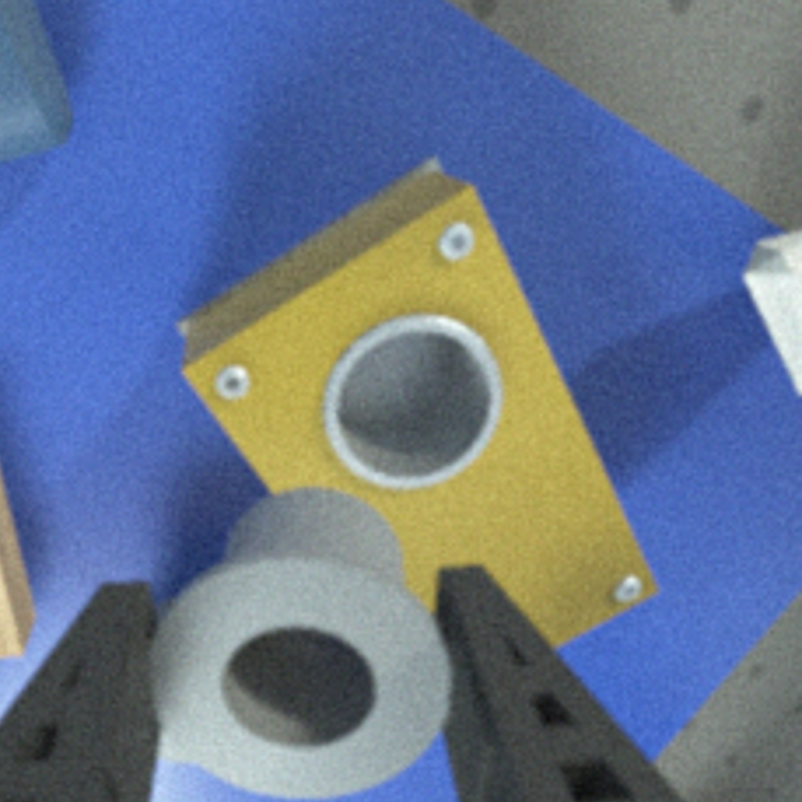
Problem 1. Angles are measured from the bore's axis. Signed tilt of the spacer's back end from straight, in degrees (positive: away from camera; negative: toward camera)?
-5°
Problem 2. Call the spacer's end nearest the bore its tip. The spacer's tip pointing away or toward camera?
away
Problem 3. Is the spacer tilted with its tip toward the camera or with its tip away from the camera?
It's tilted 5° with its tip away from the camera.
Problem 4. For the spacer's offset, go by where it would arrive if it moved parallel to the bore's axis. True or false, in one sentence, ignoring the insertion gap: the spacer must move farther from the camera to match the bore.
False, it must not move farther from the camera.
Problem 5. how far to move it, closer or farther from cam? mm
closer, 2 mm
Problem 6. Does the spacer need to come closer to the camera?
Yes.
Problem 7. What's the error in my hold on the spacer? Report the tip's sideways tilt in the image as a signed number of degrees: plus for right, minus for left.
9°
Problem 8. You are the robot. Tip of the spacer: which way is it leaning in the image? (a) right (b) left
a
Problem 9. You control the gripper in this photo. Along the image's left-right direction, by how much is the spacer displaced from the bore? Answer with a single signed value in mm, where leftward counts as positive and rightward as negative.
+21 mm
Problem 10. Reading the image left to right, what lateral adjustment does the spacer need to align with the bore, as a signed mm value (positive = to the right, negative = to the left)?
+21 mm
